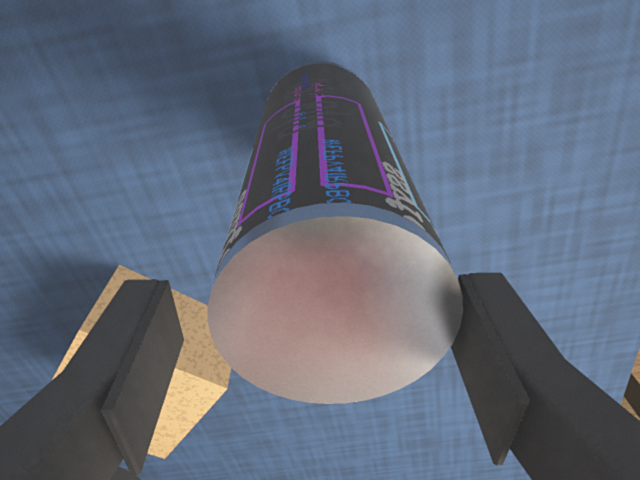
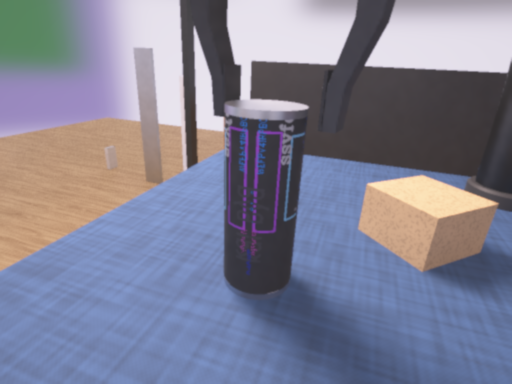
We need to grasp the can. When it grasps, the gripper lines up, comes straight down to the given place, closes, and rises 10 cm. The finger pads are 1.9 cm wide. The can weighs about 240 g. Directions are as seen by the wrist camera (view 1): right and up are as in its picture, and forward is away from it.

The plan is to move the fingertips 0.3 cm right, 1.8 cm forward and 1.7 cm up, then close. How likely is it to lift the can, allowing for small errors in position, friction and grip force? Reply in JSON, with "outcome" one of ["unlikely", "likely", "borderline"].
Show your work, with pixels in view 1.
Open fingertips: (207, 238) and (440, 234)
Their height above the table: 9.9 cm
Way in: clear.
The fingers overlap it by 3.5 cm from their tips.
Width at the pads: 5.2 cm
Once gripped, the pads press on it head-on.
Weight: about 240 g
Center of mass: (325, 183), 0.1 cm horizontally from the middle of where it's gripped
The pads can hold that.
Answer: {"outcome": "likely"}
